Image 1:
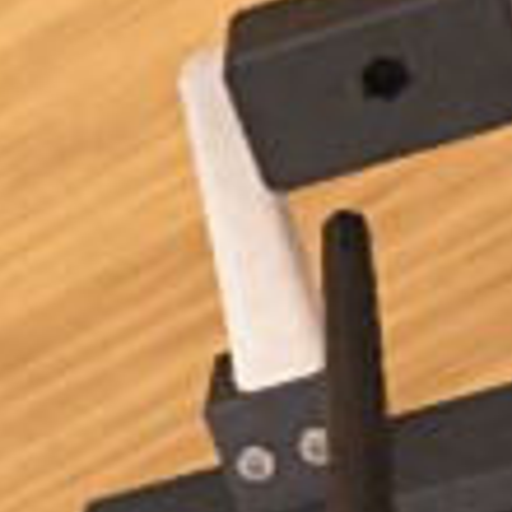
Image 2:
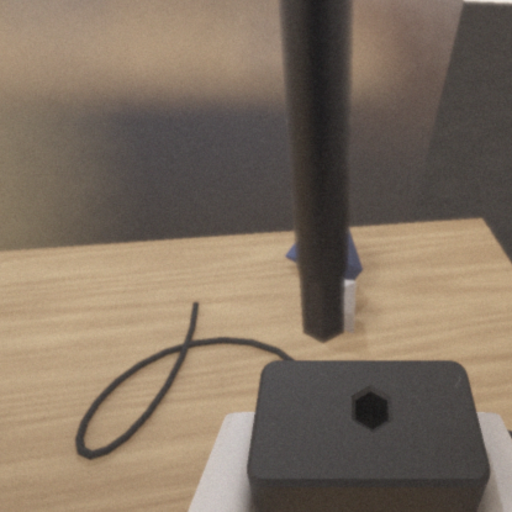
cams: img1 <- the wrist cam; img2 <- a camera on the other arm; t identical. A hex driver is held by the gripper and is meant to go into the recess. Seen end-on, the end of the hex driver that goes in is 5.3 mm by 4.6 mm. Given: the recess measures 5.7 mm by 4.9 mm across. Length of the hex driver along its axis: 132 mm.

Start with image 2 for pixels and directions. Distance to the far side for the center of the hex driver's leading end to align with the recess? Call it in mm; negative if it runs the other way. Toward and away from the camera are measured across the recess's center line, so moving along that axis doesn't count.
4
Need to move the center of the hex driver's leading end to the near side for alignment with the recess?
no
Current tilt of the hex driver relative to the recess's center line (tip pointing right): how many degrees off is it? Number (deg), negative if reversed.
-0.2
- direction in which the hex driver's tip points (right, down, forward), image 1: [0.00, -0.41, 0.91]
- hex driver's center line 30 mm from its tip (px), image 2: (318, 84)
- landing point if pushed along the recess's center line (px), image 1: (340, 128)
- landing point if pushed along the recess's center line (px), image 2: (327, 434)
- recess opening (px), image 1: (386, 81)
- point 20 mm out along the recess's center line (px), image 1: (395, 157)
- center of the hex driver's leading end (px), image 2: (323, 324)
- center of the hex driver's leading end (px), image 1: (346, 229)
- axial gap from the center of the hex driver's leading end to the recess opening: 25 mm
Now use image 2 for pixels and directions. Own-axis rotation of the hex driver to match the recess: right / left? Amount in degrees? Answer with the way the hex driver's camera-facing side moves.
left, 0.1°
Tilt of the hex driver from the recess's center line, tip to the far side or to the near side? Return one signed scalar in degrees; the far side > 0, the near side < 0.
-0.1
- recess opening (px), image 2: (371, 407)
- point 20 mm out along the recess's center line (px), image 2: (377, 323)
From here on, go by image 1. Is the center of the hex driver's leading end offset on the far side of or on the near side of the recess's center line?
far side
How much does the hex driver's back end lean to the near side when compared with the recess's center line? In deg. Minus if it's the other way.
0.2
